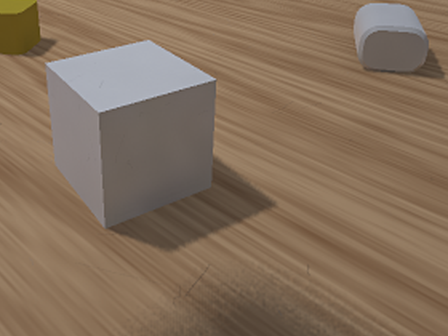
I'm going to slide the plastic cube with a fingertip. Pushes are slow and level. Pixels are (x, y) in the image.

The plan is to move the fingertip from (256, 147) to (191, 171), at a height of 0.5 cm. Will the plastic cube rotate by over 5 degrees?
Yes
